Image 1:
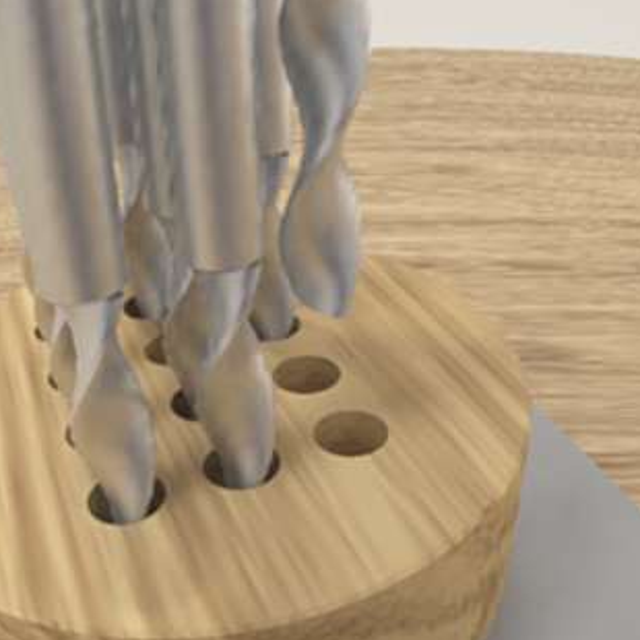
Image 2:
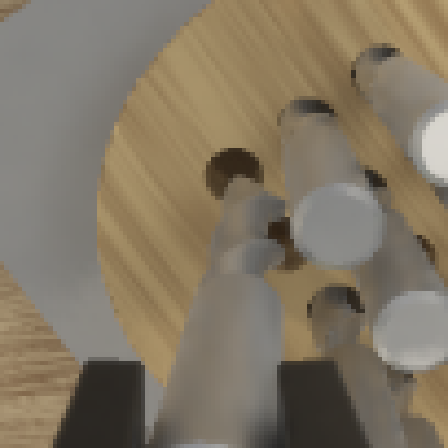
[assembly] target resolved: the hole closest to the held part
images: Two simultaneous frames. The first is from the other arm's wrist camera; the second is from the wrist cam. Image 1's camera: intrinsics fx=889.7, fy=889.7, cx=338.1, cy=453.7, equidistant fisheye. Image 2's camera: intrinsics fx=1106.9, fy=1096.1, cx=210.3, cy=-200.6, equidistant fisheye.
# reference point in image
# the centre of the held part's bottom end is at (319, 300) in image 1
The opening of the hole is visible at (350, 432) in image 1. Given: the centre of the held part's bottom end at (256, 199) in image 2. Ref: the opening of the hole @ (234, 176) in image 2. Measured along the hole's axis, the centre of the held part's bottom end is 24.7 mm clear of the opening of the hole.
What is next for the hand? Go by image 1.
Swing the held part's rear end 2.1° left, pivoting on its leading end. Shift the held part 4.6 mm right and 0.7 mm closer to the camera. Then slide it straight in.
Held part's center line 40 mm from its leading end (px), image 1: (324, 35)
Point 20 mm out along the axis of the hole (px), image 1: (350, 328)
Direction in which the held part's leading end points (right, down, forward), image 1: [-0.03, 0.78, 0.63]
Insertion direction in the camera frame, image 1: [0.01, 0.77, 0.63]
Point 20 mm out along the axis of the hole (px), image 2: (232, 195)
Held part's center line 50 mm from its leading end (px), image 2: (243, 276)
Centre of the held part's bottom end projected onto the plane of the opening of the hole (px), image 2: (256, 174)
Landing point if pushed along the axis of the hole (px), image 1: (322, 430)
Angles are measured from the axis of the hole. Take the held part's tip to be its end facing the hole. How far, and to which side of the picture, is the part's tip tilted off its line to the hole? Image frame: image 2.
2.0° to the right
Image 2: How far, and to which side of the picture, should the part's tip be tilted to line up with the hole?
2.0° to the left
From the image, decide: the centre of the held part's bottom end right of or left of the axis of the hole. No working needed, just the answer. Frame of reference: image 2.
Right
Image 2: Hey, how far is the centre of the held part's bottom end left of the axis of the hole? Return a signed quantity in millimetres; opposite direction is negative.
-4.7
